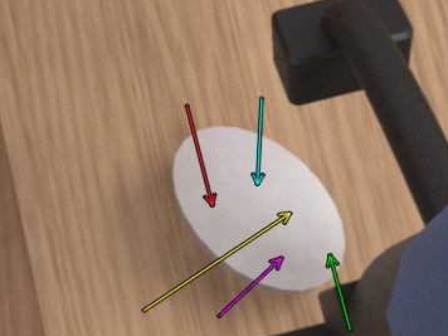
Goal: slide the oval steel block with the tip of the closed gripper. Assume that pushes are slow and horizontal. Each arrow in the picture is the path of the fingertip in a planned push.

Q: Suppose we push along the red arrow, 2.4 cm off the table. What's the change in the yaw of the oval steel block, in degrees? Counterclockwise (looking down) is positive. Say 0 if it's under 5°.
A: 18

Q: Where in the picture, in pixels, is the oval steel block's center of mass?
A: (255, 213)

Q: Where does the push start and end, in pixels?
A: From (186, 105) to (212, 205)
